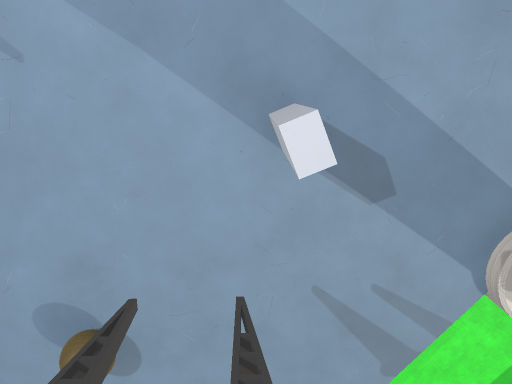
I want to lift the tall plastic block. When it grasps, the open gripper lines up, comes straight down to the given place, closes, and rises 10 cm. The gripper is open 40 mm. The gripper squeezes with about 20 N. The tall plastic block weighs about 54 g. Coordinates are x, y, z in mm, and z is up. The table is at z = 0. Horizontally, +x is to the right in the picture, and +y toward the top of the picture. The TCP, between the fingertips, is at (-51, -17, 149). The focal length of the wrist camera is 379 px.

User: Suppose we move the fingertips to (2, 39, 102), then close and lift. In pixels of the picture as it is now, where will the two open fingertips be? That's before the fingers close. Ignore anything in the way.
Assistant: (265, 148) and (347, 147)

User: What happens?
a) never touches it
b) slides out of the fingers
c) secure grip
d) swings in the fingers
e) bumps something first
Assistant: a
